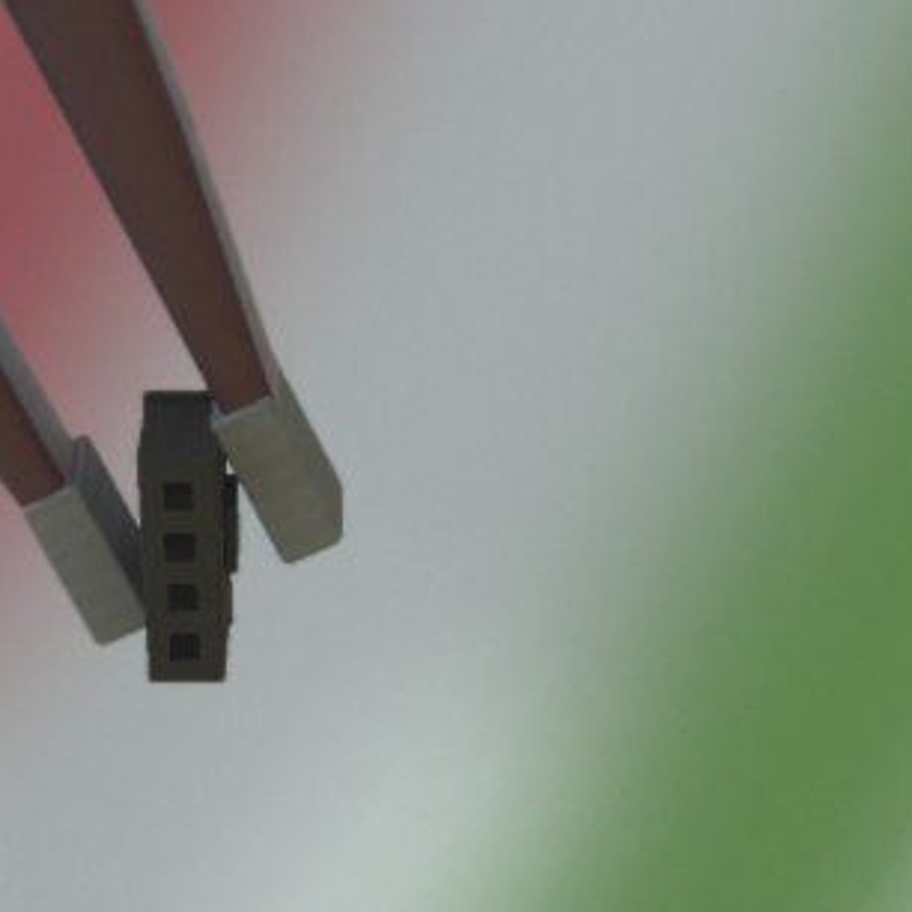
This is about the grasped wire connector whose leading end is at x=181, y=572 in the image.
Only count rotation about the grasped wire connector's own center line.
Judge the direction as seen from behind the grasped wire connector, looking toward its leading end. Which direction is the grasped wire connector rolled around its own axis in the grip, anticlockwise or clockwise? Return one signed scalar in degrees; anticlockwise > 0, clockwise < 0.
+24
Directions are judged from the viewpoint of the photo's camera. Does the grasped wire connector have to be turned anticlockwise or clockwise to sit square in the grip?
Anticlockwise
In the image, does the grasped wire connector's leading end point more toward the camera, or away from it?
Toward
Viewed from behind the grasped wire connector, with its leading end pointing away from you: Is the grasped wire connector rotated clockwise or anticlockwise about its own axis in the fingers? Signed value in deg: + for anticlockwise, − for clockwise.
+24
